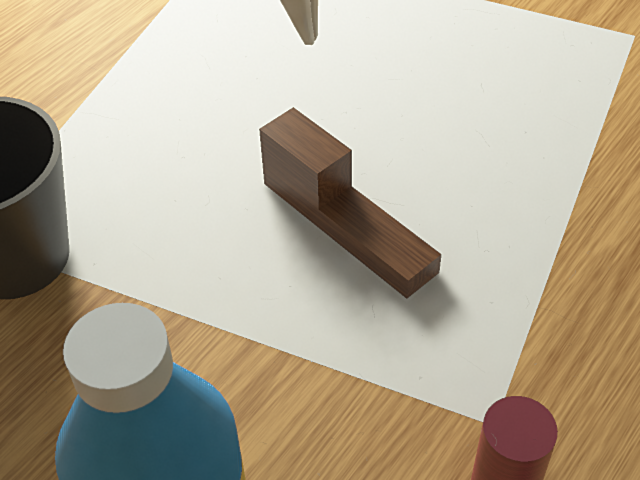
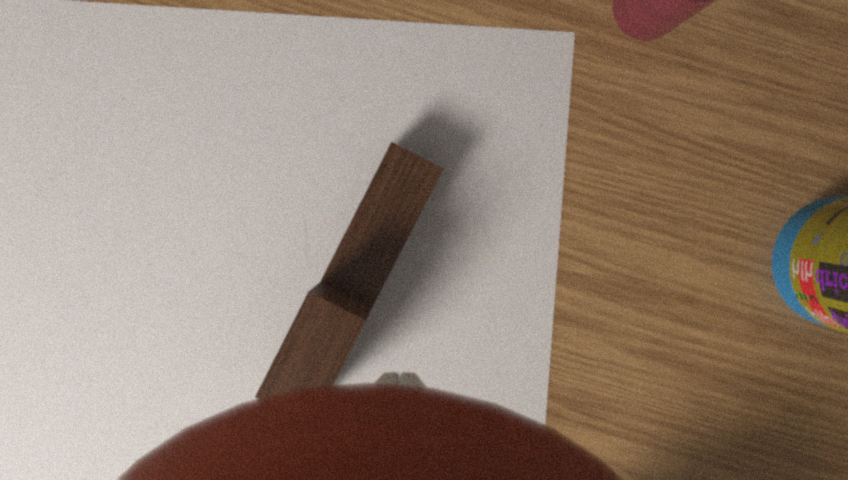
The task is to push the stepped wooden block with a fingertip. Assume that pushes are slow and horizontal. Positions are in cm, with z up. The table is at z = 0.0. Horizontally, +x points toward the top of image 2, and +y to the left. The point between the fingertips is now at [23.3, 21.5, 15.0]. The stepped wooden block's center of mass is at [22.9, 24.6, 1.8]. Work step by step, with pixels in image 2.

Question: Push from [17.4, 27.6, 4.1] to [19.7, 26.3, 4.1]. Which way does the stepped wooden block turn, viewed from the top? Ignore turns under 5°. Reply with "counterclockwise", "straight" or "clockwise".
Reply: Center of mass: [341, 303]
Path: [262, 444] to [292, 390]
The line of the push goes through the center of mass.
That leaves almost no lever to turn it.
Answer: straight
